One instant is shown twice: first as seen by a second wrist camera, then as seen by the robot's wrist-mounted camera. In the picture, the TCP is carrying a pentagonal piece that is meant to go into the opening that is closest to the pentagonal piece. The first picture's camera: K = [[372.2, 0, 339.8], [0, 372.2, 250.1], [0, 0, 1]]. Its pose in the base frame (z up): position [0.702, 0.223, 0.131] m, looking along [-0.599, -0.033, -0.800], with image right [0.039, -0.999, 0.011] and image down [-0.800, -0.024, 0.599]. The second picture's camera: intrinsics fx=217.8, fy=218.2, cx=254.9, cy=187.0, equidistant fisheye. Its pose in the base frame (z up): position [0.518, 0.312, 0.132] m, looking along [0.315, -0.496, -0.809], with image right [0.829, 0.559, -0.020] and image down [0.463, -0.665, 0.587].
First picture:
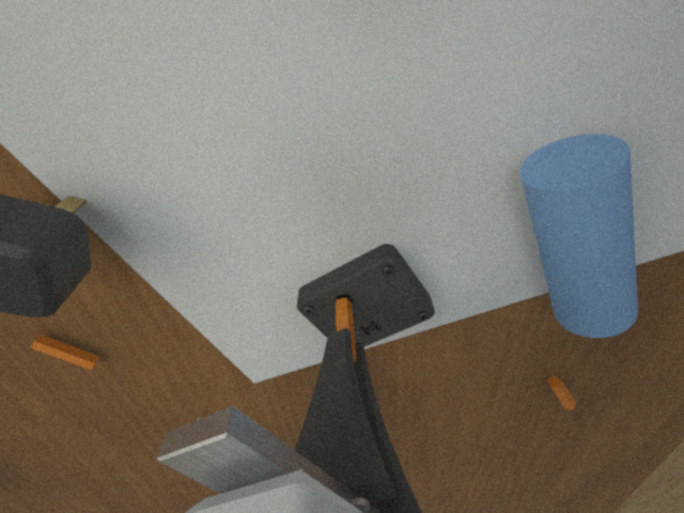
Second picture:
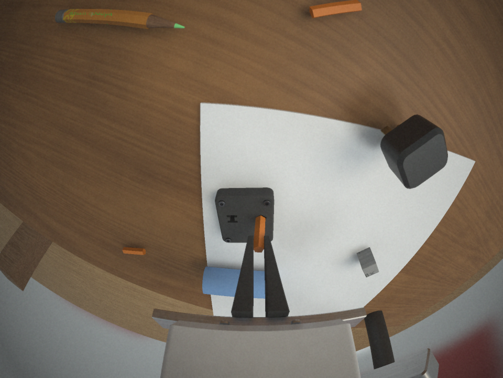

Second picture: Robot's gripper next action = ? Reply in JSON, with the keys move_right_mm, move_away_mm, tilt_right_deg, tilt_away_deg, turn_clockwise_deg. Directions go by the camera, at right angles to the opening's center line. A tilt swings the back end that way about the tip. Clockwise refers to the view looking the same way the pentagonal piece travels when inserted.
{"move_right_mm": 0.3, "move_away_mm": 1.0, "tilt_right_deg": 3, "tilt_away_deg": 0, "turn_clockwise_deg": -2}
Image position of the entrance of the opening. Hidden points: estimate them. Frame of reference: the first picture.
(344, 300)
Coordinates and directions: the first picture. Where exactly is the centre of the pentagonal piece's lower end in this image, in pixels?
(343, 303)
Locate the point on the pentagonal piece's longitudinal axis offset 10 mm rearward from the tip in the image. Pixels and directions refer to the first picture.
(344, 321)
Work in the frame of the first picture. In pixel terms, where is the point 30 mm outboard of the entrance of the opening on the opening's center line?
(346, 355)
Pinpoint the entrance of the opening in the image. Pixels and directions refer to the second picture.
(260, 218)
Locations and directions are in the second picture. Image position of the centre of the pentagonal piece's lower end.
(260, 219)
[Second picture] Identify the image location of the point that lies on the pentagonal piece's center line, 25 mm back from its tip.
(258, 244)
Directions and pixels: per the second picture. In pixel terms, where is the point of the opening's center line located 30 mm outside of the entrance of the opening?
(260, 249)
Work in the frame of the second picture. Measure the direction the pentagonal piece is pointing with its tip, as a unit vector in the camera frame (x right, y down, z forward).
[0.06, -0.59, 0.81]
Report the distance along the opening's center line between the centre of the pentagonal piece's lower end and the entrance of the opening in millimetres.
1.2 mm
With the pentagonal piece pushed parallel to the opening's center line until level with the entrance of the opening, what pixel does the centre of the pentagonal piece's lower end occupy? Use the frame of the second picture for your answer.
(260, 217)
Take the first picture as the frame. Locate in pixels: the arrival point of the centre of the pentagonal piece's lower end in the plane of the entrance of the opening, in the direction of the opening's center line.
(343, 301)
